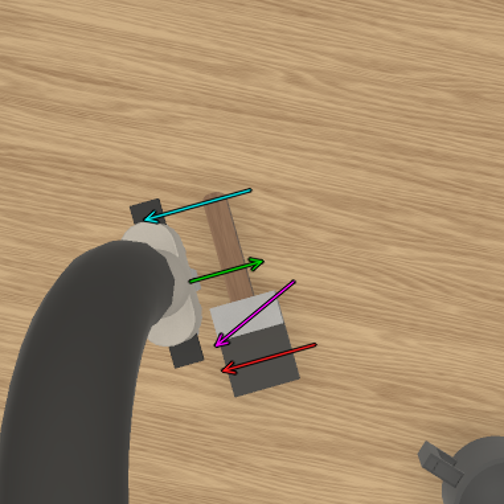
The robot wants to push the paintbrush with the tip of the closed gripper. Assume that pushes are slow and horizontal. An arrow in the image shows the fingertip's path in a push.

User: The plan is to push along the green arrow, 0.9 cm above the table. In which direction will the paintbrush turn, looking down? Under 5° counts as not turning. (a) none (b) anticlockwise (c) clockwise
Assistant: c

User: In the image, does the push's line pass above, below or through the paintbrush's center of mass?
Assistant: Above it

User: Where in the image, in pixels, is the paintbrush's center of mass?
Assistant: (245, 309)

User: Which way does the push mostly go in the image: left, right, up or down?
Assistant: right

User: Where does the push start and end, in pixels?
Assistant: From (190, 281) to (261, 261)
